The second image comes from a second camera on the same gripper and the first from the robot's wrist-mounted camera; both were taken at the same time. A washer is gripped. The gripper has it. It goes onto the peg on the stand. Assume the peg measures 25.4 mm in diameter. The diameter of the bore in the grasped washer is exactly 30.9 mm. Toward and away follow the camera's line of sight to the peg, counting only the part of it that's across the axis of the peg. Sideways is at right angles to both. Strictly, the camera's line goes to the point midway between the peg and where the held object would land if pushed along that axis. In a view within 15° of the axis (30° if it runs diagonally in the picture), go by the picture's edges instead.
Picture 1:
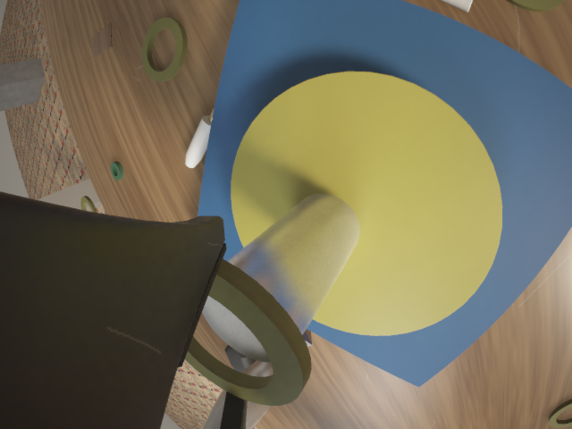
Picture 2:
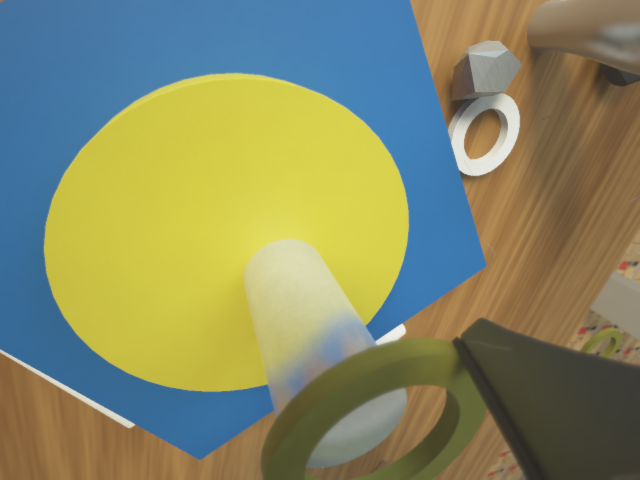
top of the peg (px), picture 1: x=241, y=323
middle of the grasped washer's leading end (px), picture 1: x=223, y=331
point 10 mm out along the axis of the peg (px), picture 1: x=213, y=352
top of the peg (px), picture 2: x=348, y=423
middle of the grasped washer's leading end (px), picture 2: x=376, y=427
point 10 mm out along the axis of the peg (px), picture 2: x=371, y=476
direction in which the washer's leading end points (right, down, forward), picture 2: [-0.33, -0.44, 0.83]
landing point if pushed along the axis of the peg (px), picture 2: x=371, y=417
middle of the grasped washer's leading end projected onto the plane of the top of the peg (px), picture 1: x=229, y=325

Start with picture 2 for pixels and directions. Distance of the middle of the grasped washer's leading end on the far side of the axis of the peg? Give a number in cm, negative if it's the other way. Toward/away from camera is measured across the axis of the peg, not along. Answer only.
0.20

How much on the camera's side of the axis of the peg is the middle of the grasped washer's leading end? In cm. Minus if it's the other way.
-0.20

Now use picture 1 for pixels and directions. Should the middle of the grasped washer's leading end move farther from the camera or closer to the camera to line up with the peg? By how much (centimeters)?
0.47 cm closer

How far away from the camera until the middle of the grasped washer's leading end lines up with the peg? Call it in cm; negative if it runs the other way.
-0.47

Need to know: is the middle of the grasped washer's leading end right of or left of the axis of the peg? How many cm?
0.16 cm left

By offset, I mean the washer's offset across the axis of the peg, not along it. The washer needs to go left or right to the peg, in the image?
Right
